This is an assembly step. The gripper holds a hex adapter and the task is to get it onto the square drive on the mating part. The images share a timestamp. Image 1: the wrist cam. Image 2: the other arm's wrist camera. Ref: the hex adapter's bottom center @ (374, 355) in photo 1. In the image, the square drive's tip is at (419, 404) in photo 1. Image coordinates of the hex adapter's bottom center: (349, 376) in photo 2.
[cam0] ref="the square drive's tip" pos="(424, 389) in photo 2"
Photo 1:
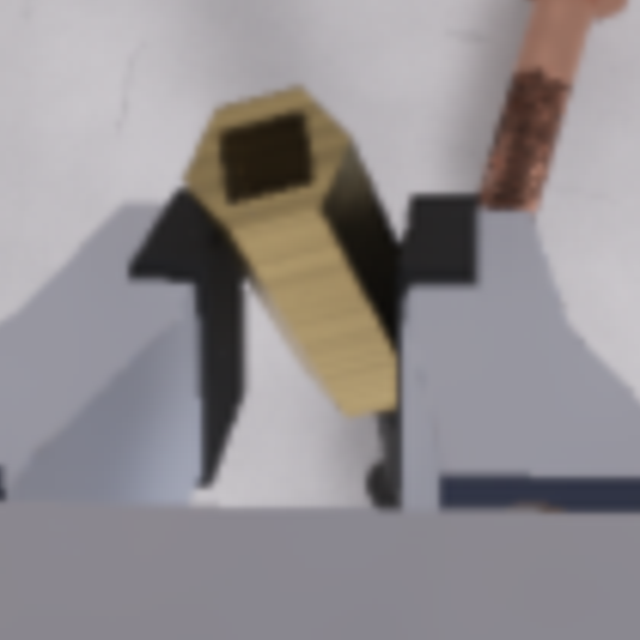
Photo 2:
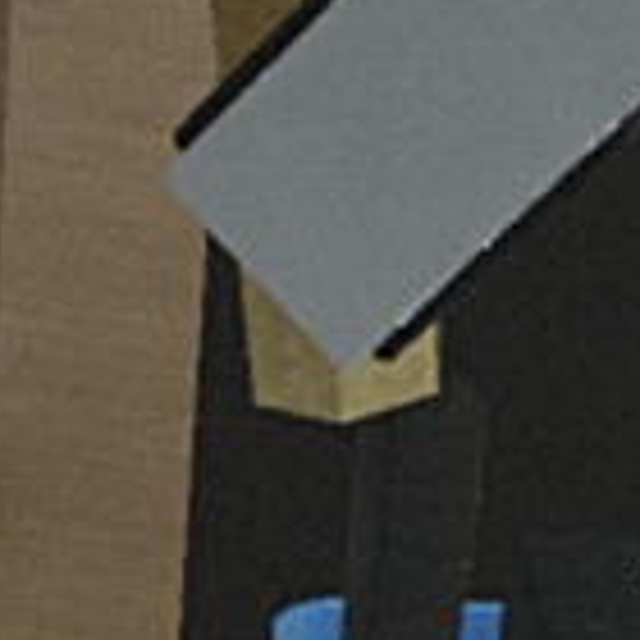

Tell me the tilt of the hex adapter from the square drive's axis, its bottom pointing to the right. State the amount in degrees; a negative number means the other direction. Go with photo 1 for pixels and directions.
10
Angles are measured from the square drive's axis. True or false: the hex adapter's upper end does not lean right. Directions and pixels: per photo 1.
true
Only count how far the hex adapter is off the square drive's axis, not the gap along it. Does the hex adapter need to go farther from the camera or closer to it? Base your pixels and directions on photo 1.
Closer to the camera, by 4.5 mm.
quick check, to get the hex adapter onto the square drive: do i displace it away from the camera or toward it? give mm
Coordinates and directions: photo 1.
toward the camera, 4.5 mm
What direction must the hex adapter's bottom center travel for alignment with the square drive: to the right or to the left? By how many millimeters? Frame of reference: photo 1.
right, 3.4 mm
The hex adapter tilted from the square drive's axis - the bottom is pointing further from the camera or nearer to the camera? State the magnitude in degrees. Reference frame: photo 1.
nearer, 9 deg
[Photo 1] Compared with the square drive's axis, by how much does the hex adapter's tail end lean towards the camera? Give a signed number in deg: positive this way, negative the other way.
-9
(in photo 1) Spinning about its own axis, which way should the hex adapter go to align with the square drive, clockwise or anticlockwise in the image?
It should go anticlockwise.
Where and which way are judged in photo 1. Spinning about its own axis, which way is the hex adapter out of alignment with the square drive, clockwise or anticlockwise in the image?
It's out clockwise.
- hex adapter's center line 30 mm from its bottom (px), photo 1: (277, 179)
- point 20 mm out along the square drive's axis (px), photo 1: (412, 327)
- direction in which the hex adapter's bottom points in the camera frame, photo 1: [0.19, 0.45, 0.87]
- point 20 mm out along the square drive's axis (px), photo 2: (455, 72)
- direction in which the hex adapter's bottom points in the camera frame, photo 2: [0.12, 0.82, 0.56]
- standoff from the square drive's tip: 1.5 mm
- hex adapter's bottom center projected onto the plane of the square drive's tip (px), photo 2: (347, 398)
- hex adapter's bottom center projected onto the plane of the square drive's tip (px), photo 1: (375, 361)
